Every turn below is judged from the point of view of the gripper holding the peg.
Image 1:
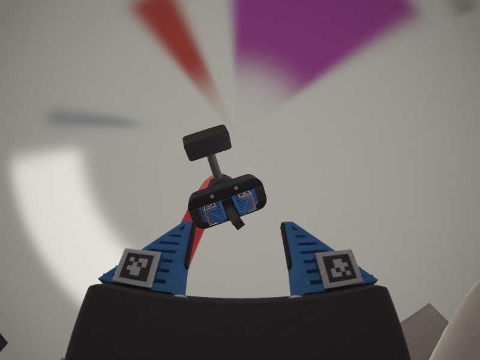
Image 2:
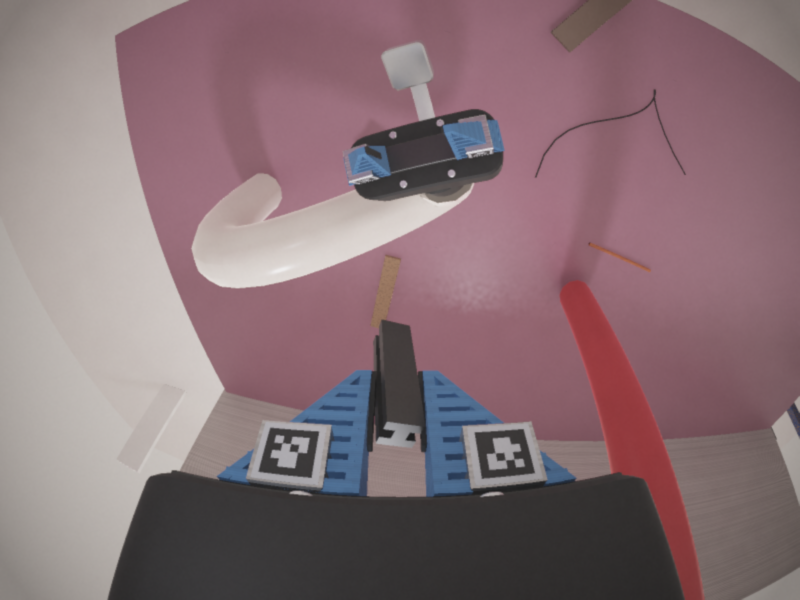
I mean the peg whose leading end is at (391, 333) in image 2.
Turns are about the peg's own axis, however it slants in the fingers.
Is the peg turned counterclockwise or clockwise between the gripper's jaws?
clockwise
